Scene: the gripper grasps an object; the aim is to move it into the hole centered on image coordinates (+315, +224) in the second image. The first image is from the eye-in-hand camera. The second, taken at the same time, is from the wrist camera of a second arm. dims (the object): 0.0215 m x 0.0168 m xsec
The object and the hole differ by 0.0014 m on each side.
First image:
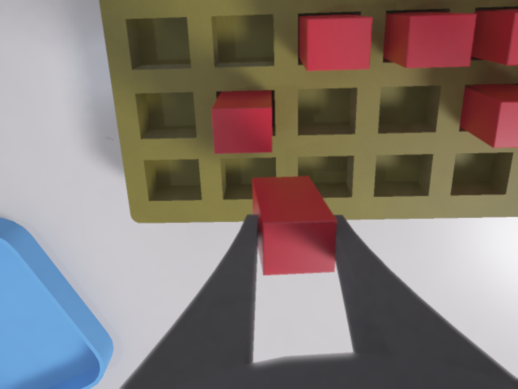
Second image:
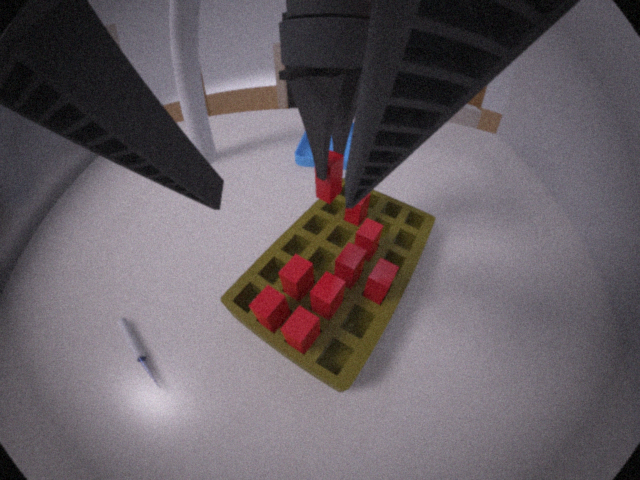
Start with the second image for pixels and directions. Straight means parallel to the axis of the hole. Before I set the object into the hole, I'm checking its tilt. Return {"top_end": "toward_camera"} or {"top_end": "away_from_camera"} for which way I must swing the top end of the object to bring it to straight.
{"top_end": "away_from_camera"}
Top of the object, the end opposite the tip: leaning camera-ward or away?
Camera-ward
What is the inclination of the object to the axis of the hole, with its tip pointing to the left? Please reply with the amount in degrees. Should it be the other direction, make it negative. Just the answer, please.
0
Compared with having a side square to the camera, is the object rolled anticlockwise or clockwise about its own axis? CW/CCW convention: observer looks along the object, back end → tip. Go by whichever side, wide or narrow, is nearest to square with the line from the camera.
Clockwise
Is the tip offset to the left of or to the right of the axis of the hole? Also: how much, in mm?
13.4 mm right
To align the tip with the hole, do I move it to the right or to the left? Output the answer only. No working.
Left
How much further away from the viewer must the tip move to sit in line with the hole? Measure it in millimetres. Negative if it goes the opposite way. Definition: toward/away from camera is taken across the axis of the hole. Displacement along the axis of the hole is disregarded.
-15.6
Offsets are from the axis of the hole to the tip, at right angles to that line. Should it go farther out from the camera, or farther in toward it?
Farther in toward the camera, 15.6 mm.
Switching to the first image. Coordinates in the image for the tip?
(280, 197)
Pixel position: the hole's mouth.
(325, 177)
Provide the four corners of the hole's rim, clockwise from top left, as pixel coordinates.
(297, 156), (354, 155), (352, 197), (297, 198)
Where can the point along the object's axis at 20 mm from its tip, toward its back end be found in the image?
(287, 216)
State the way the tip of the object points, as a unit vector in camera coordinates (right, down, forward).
[-0.08, -0.31, 0.95]
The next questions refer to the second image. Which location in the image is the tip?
(328, 194)
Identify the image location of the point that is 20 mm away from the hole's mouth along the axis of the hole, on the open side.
(315, 210)
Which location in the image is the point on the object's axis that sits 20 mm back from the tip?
(329, 179)
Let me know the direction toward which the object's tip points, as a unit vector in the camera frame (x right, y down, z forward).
[0.02, 0.54, 0.84]
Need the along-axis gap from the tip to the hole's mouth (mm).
27.7
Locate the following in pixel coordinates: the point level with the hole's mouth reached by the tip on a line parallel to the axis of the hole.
(328, 214)
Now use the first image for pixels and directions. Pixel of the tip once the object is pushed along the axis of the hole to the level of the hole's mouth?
(279, 173)
